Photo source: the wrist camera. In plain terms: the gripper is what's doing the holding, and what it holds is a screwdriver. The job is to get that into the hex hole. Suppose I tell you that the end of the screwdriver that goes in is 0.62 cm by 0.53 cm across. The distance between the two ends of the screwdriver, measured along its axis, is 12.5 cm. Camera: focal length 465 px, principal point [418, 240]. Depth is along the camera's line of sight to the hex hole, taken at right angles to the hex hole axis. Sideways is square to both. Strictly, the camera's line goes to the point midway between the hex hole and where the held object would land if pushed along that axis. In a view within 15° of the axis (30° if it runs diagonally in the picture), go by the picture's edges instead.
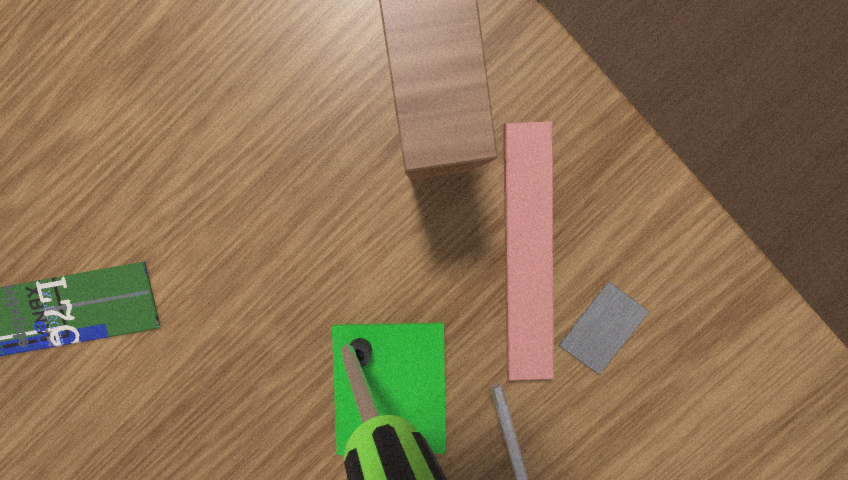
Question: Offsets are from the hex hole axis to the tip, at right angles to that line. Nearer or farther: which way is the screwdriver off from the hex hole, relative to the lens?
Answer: Nearer
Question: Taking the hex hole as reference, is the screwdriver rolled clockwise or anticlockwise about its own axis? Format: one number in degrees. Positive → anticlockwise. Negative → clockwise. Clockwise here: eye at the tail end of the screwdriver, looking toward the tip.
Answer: -1
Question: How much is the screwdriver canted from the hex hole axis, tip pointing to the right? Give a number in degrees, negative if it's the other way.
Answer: -16
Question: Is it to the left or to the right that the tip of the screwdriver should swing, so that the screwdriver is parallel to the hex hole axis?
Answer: right
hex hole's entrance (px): [357, 355]
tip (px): [347, 350]
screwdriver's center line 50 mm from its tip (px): [365, 402]
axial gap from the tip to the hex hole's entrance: 6.7 mm
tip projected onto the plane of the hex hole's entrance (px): [349, 345]
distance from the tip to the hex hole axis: 6.3 mm
